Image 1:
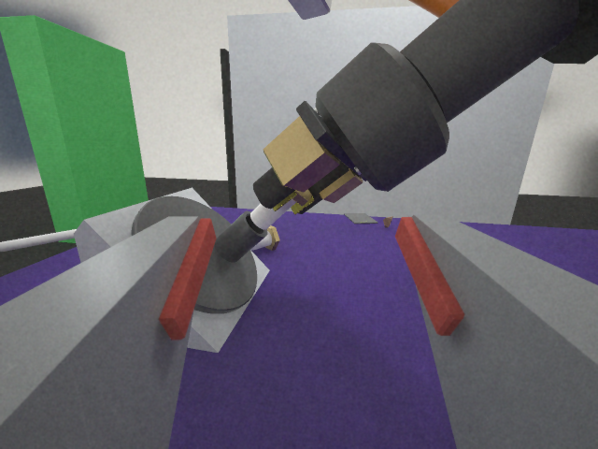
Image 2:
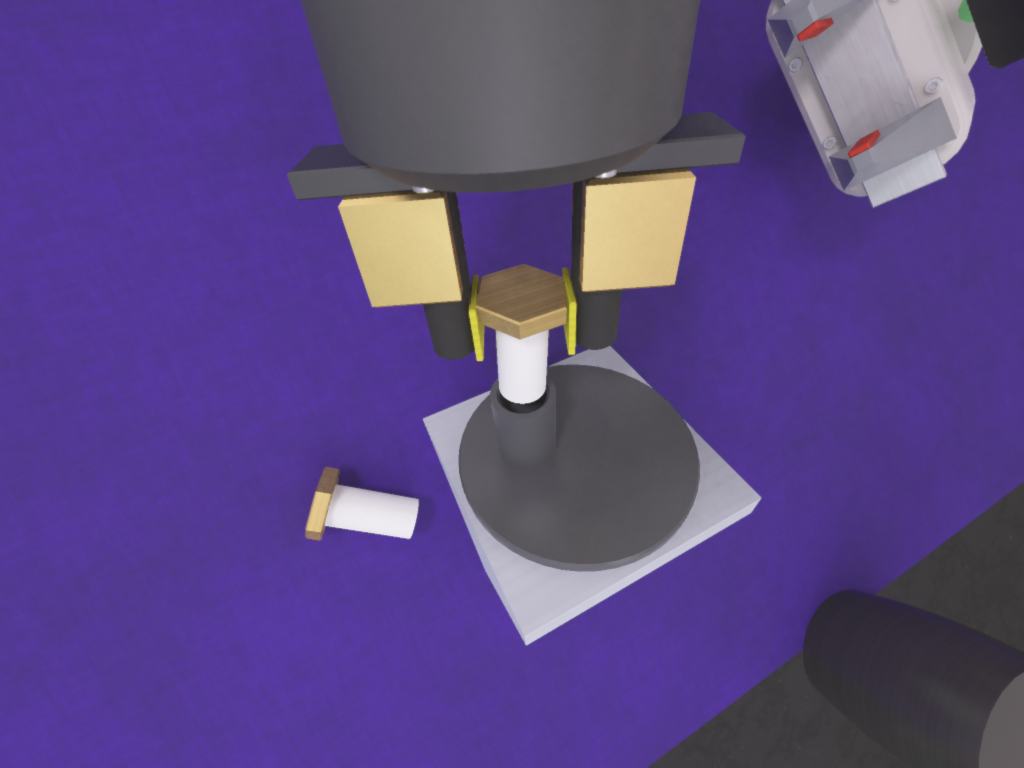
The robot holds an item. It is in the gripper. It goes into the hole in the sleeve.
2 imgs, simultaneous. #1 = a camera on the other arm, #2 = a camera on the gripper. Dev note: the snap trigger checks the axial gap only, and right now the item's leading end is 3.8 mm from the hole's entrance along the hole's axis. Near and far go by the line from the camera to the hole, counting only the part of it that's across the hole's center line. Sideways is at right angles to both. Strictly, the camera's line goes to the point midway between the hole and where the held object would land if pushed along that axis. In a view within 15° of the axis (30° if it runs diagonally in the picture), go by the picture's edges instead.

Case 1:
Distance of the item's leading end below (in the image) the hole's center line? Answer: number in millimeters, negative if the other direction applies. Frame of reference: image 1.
0.0
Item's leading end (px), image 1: (259, 220)
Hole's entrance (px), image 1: (255, 223)
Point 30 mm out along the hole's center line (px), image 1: (285, 196)
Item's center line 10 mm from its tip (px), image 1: (268, 211)
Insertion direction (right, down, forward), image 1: [-0.72, 0.60, 0.33]
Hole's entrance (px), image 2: (522, 392)
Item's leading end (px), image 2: (522, 385)
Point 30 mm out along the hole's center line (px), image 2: (517, 327)
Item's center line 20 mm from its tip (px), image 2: (522, 342)
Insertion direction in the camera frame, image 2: [0.07, 0.67, 0.74]
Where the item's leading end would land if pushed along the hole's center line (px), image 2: (522, 392)
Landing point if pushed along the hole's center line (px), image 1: (255, 223)

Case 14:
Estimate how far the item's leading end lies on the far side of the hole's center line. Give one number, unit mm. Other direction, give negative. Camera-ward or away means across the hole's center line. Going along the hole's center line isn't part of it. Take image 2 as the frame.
0.0
